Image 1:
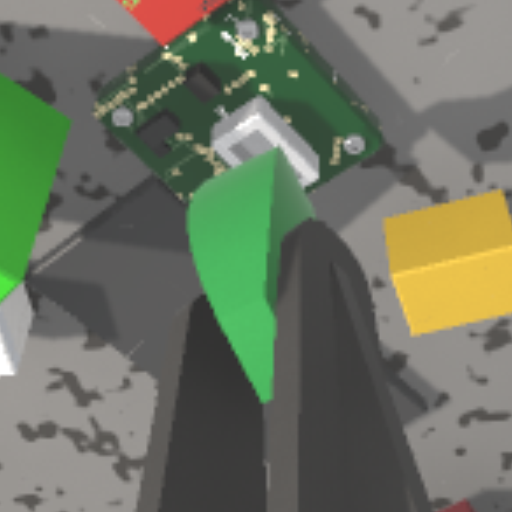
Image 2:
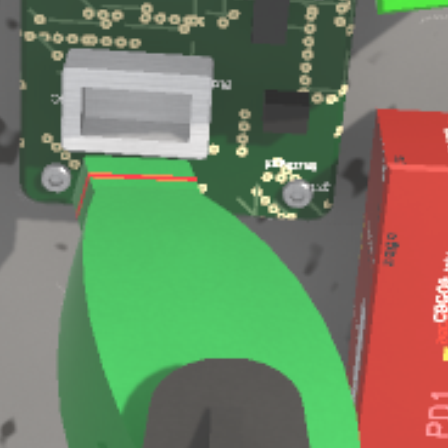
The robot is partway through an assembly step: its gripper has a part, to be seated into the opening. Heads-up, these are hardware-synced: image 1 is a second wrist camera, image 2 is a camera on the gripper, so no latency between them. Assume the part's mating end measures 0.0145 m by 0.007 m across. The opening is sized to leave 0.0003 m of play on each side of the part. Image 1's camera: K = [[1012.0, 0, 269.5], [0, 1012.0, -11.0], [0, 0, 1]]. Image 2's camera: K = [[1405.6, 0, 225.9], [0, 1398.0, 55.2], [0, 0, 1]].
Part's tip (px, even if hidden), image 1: (281, 184)
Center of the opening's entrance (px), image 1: (266, 162)
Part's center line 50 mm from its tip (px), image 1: (269, 293)
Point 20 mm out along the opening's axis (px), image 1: (265, 228)
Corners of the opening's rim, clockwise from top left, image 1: (228, 148), (257, 128), (303, 176), (274, 194)
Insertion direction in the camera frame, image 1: [0.01, -0.46, 0.89]
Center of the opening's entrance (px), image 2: (135, 115)
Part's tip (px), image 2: (129, 177)
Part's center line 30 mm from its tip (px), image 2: (186, 345)
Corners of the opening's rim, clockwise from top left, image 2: (81, 87), (192, 94), (189, 143), (80, 135)
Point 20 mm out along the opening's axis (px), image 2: (124, 189)
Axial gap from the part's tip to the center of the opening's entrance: 10.2 mm
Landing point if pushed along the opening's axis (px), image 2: (135, 140)
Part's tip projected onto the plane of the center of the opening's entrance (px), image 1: (281, 152)
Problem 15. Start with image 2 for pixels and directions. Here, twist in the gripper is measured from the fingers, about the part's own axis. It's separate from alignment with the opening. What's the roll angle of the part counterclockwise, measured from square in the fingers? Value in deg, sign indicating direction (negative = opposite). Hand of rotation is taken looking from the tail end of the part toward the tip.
-13.5
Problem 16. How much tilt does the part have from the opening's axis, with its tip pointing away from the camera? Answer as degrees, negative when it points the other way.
-9.5
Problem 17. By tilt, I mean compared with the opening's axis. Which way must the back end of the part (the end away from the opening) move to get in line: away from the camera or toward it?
Toward it
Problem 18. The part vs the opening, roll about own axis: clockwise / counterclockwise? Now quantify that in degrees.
Clockwise, 11.1°
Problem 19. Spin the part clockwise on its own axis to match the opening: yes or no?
No
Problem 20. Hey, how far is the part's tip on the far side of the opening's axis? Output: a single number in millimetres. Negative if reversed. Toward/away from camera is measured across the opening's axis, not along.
3.9
